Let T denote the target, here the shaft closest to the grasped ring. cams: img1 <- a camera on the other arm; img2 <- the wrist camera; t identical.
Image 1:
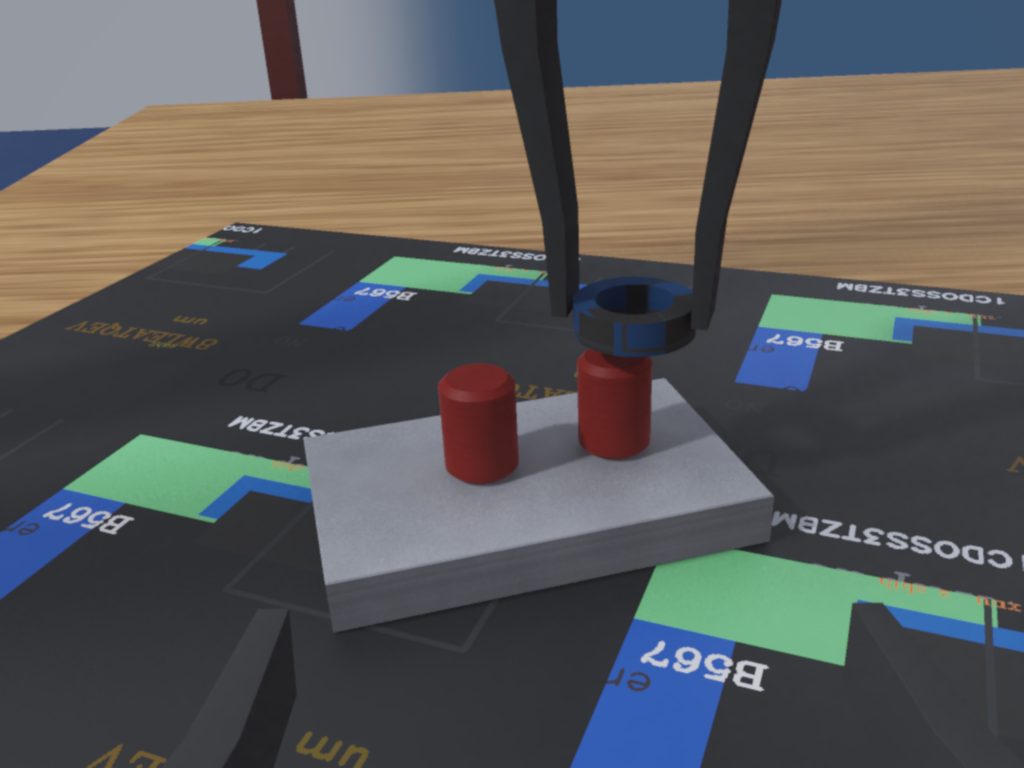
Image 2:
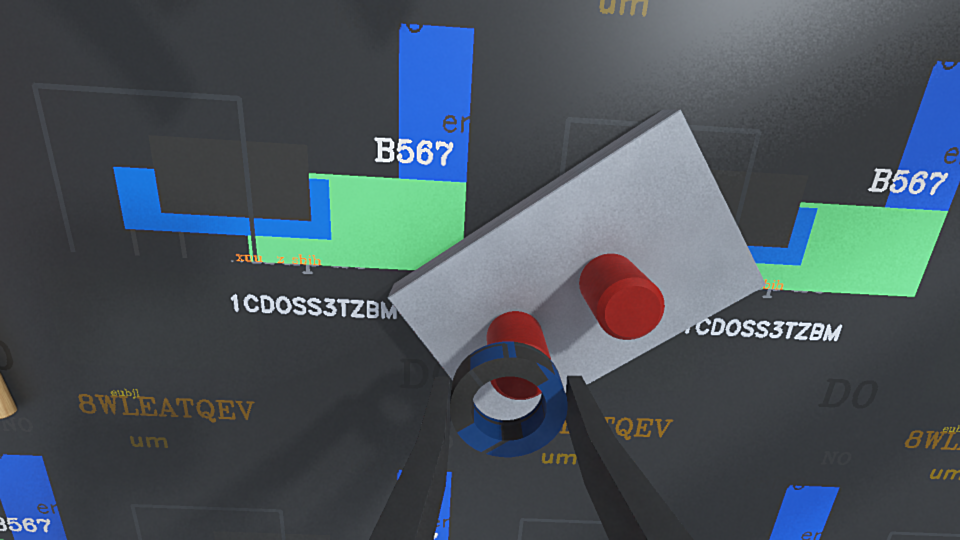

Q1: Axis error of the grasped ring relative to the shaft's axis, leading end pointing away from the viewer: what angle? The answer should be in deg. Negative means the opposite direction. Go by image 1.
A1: 0
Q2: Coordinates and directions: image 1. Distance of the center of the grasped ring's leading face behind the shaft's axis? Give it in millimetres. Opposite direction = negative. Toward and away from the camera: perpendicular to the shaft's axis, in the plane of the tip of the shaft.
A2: -1
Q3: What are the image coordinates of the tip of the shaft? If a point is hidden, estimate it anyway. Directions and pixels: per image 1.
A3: [614, 355]
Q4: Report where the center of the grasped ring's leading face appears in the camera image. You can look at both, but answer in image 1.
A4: [634, 331]
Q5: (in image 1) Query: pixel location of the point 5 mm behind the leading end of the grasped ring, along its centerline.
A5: [634, 314]
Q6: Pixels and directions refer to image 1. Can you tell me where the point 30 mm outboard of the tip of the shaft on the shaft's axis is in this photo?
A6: [615, 253]
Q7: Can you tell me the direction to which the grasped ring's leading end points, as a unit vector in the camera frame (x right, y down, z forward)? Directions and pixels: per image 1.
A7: [0.04, 0.89, 0.46]
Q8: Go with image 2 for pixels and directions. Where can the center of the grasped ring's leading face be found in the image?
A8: [506, 390]
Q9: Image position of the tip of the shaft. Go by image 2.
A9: [521, 375]
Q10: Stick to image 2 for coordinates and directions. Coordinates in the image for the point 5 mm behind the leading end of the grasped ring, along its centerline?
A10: [507, 399]
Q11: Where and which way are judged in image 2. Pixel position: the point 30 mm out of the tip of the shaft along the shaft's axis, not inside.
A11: [533, 438]
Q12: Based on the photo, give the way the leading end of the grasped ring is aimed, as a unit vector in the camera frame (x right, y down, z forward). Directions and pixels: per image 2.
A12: [-0.01, -0.32, 0.95]
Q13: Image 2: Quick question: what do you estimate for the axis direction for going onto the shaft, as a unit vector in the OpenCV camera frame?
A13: [-0.01, -0.32, 0.95]
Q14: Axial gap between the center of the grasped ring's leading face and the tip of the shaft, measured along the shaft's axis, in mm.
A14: 8 mm
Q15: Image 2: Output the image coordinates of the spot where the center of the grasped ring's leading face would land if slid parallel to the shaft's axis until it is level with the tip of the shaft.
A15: [504, 376]
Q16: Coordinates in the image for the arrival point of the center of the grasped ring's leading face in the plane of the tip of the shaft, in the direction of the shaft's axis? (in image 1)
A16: [633, 357]
